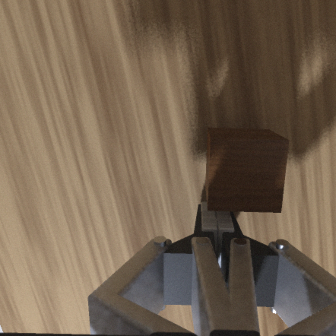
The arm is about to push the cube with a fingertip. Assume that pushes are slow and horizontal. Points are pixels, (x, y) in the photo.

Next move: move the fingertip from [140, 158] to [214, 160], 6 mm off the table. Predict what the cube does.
It slides along with almost no turn.
